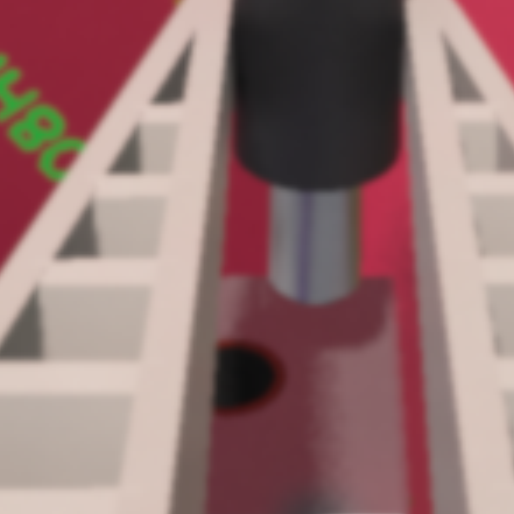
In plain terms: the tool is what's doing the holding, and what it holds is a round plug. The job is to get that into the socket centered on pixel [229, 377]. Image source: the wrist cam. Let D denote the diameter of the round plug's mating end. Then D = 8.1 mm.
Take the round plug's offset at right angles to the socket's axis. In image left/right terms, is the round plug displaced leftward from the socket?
No
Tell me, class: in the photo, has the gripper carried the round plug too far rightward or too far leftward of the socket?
It has carried it too far rightward.
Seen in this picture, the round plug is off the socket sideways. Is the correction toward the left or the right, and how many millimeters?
Toward the left, 7.7 mm
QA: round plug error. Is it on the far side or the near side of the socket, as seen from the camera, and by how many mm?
Near side, 3.7 mm
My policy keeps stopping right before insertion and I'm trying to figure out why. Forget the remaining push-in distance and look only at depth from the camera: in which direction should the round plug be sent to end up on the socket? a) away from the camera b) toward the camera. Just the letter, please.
a
